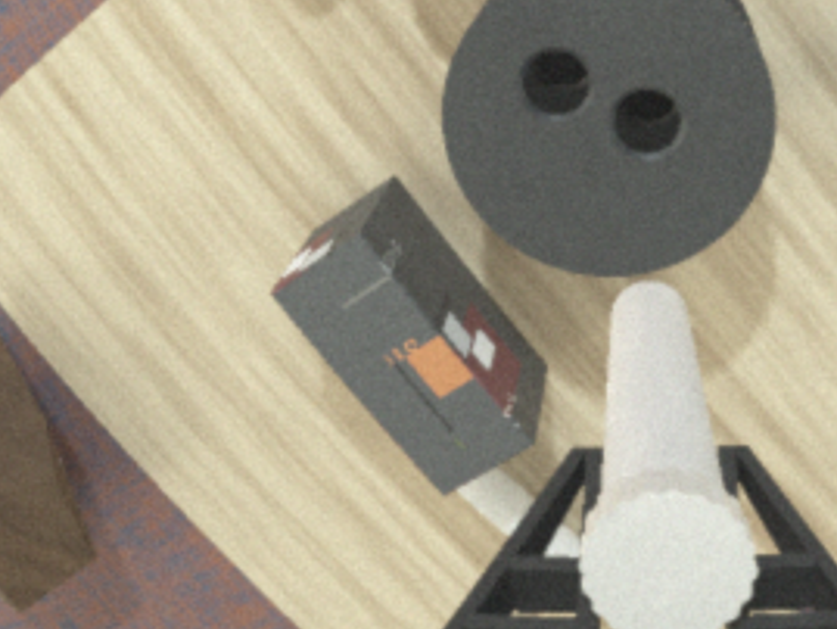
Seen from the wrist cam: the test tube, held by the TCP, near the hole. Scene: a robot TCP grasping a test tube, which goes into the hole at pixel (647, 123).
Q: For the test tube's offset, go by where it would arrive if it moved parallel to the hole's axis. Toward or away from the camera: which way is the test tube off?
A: Away from the camera

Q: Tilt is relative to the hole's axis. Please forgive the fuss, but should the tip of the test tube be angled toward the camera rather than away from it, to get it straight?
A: Yes
